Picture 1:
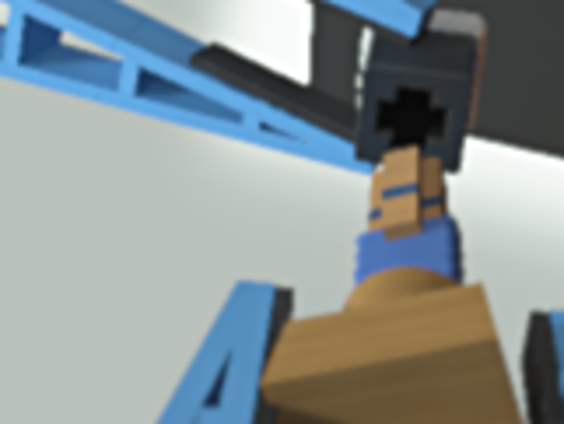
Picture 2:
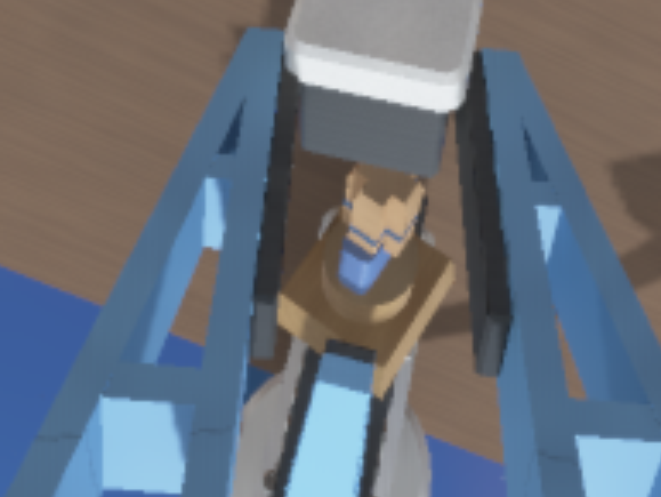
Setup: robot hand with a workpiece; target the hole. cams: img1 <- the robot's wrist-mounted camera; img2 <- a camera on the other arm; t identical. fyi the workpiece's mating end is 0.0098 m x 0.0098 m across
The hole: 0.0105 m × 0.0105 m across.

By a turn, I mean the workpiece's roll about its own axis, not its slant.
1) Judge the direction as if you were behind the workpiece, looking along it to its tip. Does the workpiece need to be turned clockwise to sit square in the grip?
Yes
